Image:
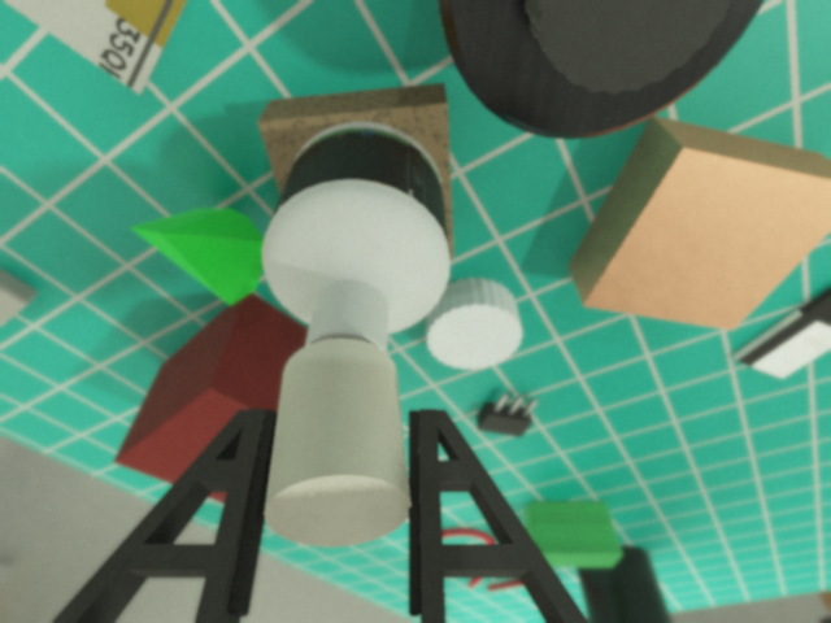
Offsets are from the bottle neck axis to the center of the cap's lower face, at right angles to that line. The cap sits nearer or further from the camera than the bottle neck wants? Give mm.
Nearer, 1 mm.
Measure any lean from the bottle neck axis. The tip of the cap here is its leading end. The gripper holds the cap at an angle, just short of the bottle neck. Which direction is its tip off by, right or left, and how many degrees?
Left, 5 degrees
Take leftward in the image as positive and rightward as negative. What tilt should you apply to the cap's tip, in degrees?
-5°
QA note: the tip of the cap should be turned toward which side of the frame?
Right
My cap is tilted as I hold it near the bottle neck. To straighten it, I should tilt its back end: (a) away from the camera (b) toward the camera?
a
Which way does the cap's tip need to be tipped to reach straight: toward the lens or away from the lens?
Toward the lens, by 4°.
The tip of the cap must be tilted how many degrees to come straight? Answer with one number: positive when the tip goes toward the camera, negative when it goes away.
+4°
